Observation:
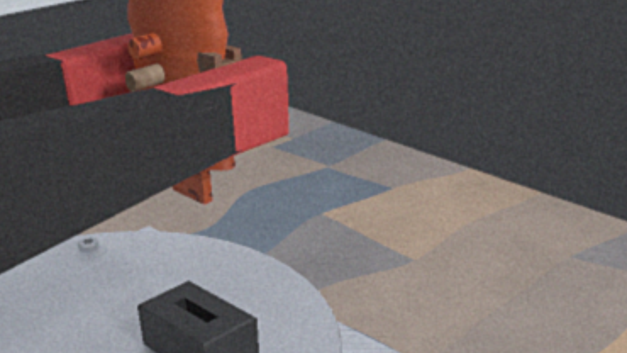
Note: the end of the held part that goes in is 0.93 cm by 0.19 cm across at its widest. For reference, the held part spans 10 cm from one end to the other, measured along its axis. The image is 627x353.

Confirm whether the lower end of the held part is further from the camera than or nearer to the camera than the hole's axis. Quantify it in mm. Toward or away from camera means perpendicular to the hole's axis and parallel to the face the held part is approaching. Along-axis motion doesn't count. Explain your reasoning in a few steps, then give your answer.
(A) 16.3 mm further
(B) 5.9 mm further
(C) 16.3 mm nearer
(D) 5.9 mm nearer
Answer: Tip at (192, 196), hole at (195, 309)
Gap along the axis ≈ 20.3 mm
Pushed straight in, it lands at (202, 292)
Its miss has a component of 16.1 px further from the camera
Scale that way ≈ 2.72 px/mm
Offset = 16.1 / 2.72 = 5.9 mm
So: B

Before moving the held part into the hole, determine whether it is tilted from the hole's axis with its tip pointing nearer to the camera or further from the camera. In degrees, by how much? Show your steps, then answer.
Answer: If it were straight, the held part would be seen about 66° from end-on
It's seen about 65° from end-on
Its top leans 66 - 65 = 1° nearer to the camera, so its tip points further from the camera
So: 1 deg further

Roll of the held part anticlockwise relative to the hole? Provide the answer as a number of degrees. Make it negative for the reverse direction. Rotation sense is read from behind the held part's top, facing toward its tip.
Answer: 0

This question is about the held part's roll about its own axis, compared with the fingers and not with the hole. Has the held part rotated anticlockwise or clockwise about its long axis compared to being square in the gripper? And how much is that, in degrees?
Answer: 0 deg

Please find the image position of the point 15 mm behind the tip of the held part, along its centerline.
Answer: (184, 114)

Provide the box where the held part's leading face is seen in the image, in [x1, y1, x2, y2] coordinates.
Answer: [173, 187, 211, 205]

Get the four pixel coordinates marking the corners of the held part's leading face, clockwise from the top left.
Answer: (173, 190), (181, 187), (211, 201), (204, 205)

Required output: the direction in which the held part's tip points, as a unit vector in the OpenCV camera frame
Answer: [0.04, 0.81, 0.58]

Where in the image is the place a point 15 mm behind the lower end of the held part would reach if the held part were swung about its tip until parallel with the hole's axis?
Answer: (183, 113)

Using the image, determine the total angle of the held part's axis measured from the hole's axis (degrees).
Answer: 1

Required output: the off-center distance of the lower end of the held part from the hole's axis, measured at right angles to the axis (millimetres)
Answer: 6.2
